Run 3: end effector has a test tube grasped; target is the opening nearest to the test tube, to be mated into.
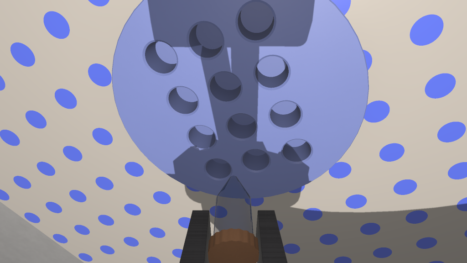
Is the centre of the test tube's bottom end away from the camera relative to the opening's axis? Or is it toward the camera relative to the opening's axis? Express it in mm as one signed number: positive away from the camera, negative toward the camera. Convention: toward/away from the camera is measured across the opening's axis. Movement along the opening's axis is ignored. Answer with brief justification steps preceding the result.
Tip at (233, 178), opening at (241, 127)
Gap along the axis ≈ 50.4 mm
Pushed straight in, it lands at (241, 129)
Its miss has a component of 2.2 px away from the camera
Scale that way ≈ 1.2 px/mm
Offset = 2.2 / 1.2 = 1.8 mm
So: 1.8
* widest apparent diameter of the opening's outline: 29 px
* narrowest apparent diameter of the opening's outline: 24 px
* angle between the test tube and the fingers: 0°
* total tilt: 6°
